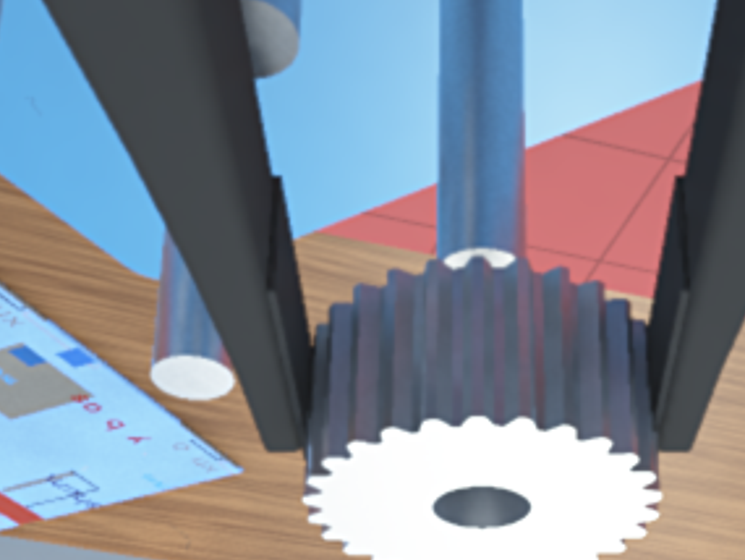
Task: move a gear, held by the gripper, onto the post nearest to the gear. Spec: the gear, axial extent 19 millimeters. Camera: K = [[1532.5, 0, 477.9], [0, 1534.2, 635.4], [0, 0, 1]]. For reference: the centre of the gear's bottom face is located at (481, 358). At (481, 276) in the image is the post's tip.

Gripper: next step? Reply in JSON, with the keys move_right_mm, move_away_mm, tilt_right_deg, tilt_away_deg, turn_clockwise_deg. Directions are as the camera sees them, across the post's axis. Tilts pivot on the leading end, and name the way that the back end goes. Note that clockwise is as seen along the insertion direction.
{"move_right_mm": 0.0, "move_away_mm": 0.0, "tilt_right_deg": 0, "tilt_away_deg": 0, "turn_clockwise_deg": 0}

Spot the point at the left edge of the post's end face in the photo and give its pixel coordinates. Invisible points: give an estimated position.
(436, 276)

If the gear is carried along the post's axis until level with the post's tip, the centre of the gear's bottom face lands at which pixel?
(481, 276)

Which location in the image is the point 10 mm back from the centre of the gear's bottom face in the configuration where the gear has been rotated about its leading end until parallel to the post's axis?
(481, 434)
